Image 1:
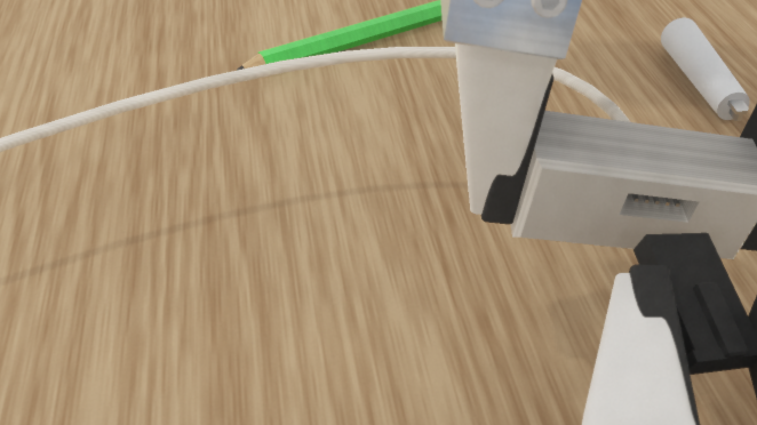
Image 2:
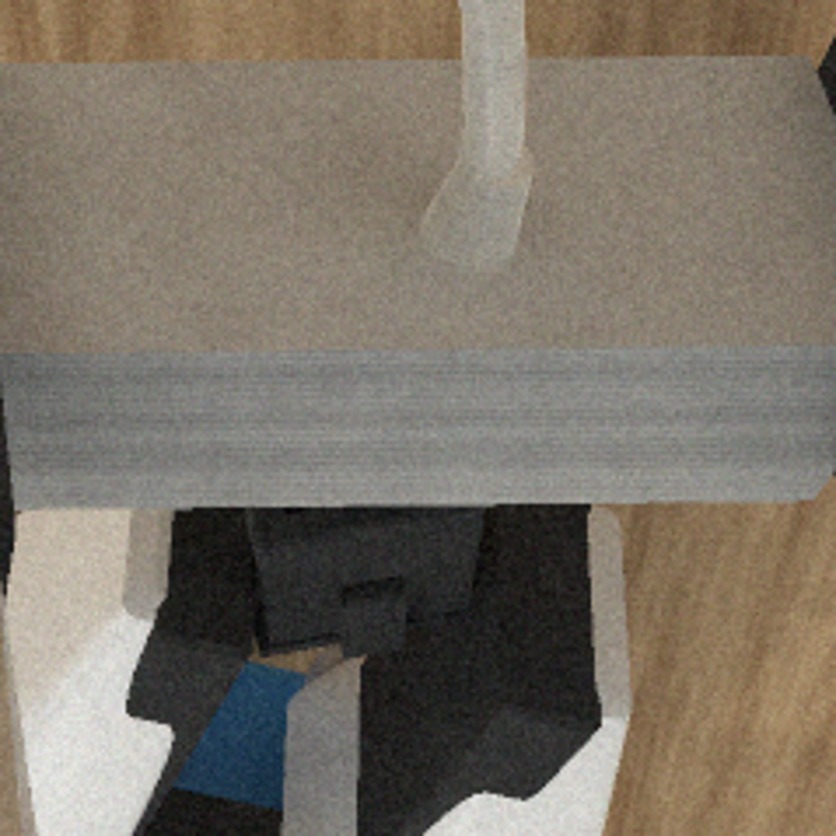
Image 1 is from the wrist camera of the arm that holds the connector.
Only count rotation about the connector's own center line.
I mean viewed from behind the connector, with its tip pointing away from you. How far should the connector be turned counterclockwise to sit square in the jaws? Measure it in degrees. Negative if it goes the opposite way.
+19
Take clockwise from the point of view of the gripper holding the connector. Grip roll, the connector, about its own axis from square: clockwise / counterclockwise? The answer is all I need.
clockwise
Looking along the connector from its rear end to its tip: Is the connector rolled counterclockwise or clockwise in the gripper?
clockwise
